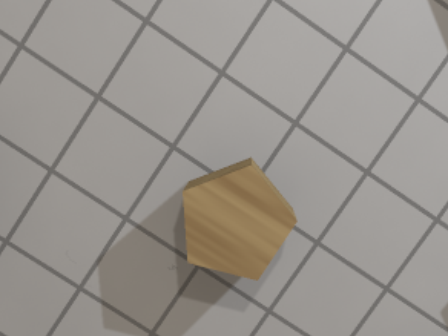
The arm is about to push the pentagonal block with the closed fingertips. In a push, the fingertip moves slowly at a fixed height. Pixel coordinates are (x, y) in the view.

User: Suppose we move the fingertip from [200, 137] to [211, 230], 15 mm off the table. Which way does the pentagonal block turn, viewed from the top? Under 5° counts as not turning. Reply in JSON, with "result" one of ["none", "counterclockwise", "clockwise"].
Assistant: {"result": "counterclockwise"}
